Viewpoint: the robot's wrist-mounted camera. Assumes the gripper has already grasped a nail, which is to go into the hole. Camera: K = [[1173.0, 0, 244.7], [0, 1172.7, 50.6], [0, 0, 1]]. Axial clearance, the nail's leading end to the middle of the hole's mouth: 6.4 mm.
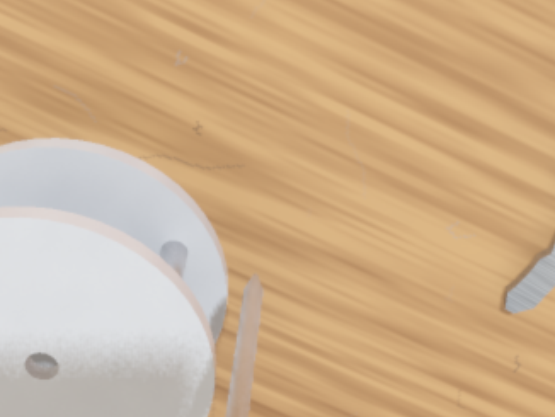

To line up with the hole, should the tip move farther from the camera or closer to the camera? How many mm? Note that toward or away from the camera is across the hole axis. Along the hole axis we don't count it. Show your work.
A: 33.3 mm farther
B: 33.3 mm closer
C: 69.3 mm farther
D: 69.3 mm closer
Tip at [255, 273], hole at [41, 366]
Gap along the axis ≈ 6.4 mm
Pushed straight in, it lands at [258, 249]
Its miss has a component of 163.6 px closer to the camera
Scale that way ≈ 4.91 px/mm
Offset = 163.6 / 4.91 = 33.3 mm
Answer: A
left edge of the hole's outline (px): [25, 362]
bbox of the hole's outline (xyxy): [24, 352, 58, 379]
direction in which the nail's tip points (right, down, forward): [0.09, -0.42, 0.90]
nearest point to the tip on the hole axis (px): [32, 392]
